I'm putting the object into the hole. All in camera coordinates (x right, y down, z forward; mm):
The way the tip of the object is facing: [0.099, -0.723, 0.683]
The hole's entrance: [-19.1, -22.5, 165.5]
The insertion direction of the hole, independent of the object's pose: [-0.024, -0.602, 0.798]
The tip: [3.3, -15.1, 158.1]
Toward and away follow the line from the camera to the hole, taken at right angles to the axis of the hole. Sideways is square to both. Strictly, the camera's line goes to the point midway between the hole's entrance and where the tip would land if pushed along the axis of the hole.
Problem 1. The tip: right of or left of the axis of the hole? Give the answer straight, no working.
right
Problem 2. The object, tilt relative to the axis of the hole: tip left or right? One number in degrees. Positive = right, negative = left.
6
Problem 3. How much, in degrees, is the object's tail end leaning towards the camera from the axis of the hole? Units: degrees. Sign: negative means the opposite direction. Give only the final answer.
-10
